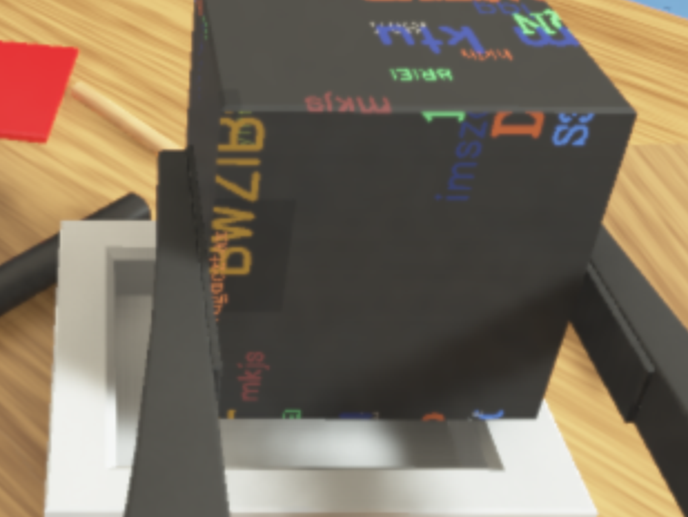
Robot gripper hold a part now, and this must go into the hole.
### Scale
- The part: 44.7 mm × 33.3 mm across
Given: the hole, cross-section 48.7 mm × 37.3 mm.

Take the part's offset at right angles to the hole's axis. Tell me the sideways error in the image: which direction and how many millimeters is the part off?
Right, 8 mm
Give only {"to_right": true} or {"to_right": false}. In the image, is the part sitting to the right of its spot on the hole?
{"to_right": true}
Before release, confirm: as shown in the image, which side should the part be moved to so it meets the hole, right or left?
Left
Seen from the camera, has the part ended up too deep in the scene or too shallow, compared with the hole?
Too deep
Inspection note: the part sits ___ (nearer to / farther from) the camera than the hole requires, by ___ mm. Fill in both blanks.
Farther from, 4 mm
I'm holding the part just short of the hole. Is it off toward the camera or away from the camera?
It's off away from the camera.
